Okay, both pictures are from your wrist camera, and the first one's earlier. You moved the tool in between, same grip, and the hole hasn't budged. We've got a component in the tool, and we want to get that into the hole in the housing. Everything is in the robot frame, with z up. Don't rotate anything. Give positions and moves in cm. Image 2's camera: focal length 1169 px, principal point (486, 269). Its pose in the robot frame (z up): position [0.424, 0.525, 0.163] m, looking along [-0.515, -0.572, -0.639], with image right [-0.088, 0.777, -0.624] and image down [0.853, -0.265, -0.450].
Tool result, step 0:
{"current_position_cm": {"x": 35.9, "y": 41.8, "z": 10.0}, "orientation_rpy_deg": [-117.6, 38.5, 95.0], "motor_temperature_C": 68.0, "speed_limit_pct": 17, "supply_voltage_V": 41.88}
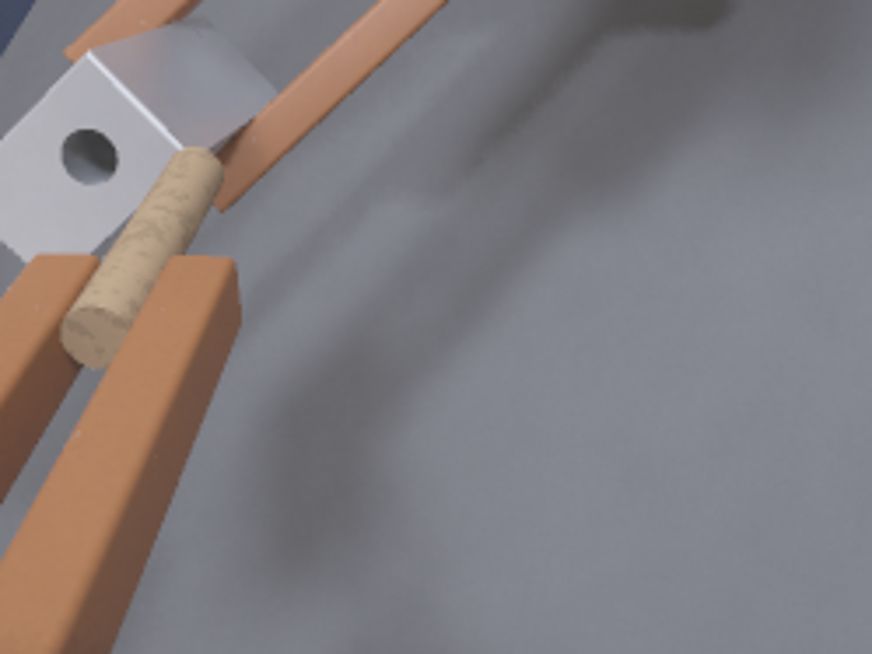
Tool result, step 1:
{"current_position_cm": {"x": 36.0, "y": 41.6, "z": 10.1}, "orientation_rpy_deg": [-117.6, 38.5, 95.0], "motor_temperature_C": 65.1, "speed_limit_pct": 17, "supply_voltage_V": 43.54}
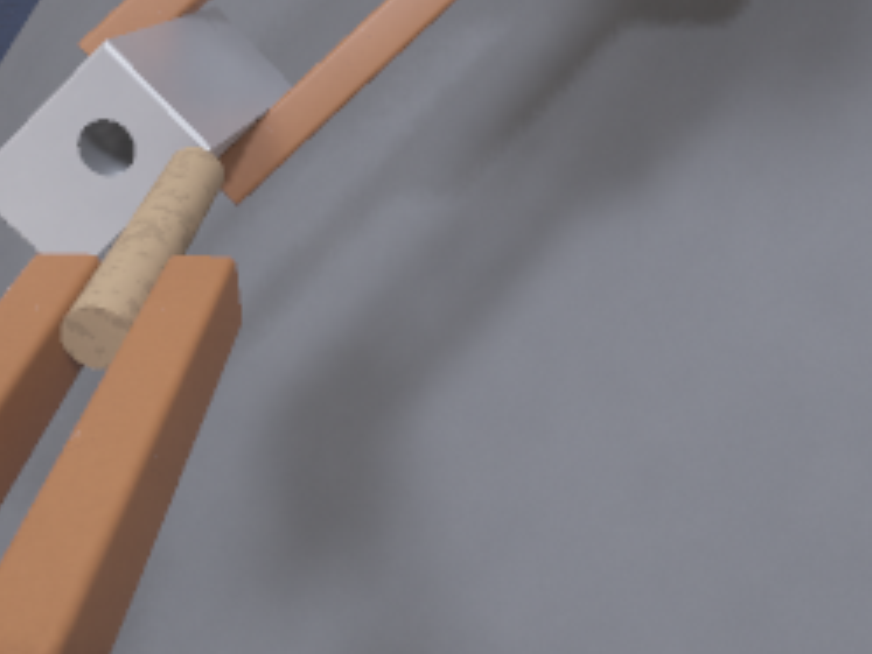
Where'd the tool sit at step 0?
{"x": 35.9, "y": 41.8, "z": 10.0}
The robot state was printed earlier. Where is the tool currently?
{"x": 36.0, "y": 41.6, "z": 10.1}
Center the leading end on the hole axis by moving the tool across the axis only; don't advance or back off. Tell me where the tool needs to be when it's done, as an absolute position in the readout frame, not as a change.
{"x": 35.8, "y": 40.7, "z": 11.0}
